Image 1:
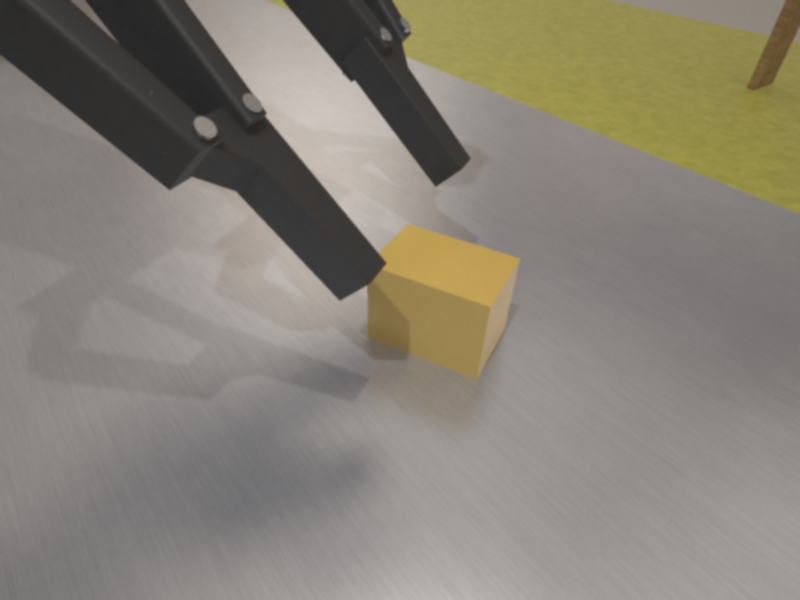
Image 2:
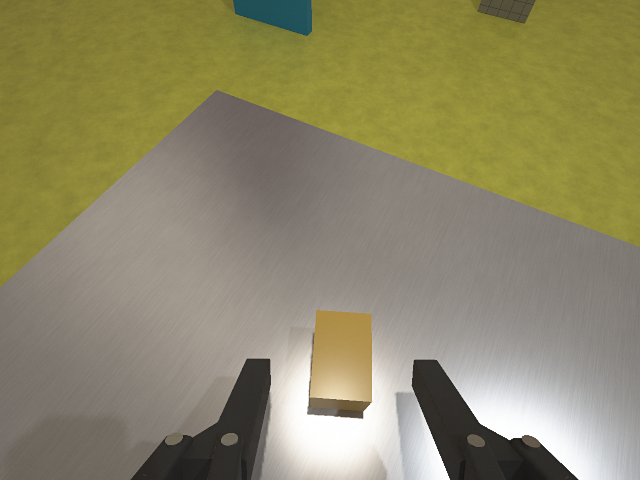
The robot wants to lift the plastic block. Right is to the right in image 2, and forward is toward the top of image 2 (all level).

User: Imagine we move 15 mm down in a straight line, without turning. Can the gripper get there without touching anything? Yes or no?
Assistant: Yes
